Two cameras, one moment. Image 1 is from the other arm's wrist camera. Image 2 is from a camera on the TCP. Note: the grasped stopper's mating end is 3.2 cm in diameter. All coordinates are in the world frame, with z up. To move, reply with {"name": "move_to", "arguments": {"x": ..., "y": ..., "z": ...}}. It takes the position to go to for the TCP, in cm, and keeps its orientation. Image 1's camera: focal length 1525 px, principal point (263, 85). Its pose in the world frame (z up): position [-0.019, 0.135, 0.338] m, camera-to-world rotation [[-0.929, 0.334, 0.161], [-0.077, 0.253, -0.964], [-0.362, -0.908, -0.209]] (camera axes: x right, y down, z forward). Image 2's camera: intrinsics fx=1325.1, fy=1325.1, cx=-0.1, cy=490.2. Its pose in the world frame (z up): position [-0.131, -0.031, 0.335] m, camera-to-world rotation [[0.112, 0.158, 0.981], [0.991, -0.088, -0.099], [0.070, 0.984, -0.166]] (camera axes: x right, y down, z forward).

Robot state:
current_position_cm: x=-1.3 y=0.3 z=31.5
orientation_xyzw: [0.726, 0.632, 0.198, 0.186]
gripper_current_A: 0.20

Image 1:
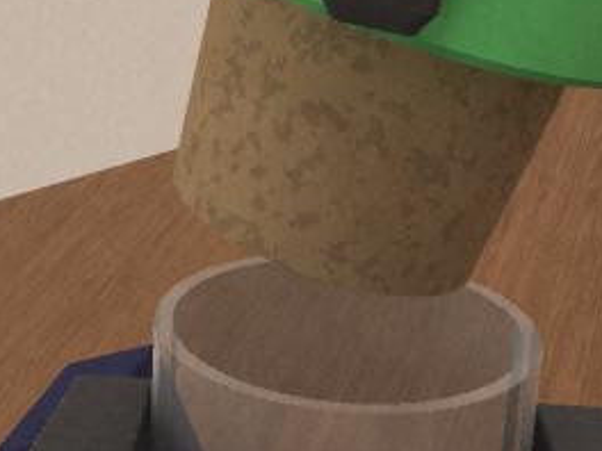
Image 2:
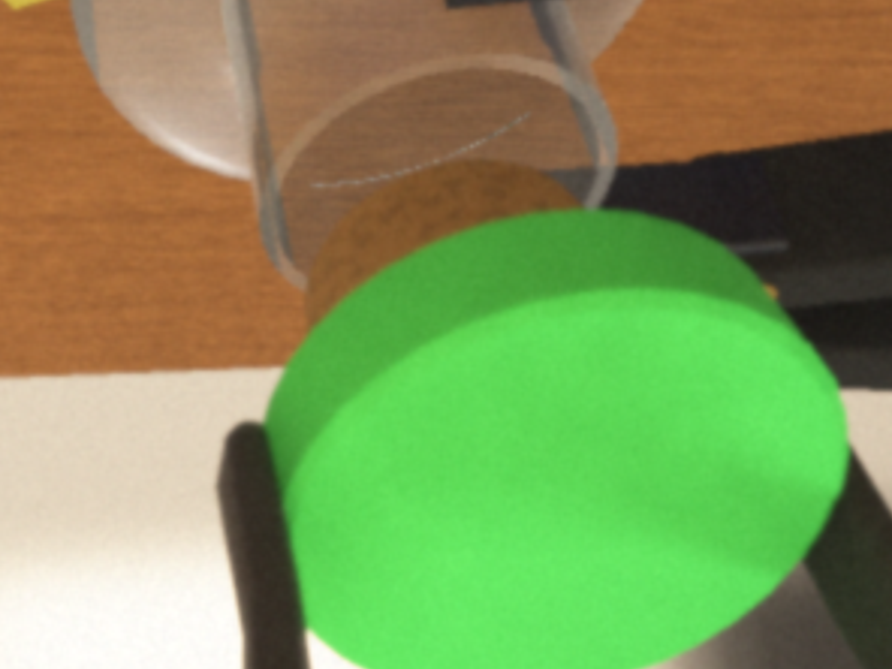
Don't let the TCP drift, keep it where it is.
{"name": "move_to", "arguments": {"x": -1.3, "y": 0.3, "z": 31.5}}

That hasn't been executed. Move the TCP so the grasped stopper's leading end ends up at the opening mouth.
{"name": "move_to", "arguments": {"x": -1.2, "y": 0.3, "z": 30.5}}
